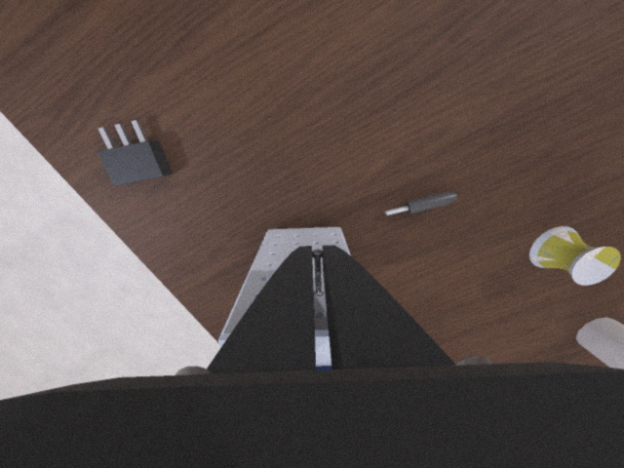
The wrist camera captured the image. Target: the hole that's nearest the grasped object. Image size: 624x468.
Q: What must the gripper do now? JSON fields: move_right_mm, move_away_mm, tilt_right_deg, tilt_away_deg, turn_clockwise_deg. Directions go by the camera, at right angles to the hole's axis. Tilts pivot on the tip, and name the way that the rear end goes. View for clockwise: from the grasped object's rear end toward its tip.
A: {"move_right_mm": 0.1, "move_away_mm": 0.2, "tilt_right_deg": 0, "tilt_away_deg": 0, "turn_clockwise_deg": 0}
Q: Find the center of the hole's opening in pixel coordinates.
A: (318, 293)
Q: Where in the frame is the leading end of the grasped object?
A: (318, 293)
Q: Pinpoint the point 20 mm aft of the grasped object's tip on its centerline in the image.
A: (317, 255)
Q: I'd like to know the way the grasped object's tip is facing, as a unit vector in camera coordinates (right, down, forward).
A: [0.04, 0.92, 0.39]
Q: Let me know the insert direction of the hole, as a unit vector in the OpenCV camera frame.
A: [0.03, 0.92, 0.38]
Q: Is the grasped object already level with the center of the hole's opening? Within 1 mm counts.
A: Yes
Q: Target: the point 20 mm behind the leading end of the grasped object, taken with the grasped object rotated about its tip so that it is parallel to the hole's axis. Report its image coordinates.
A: (317, 255)
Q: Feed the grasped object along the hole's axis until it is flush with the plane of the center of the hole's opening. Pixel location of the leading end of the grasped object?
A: (318, 293)
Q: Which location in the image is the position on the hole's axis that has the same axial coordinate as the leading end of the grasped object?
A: (318, 292)
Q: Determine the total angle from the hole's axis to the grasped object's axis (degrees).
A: 0°
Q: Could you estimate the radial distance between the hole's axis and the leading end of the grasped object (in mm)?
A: 0.2 mm
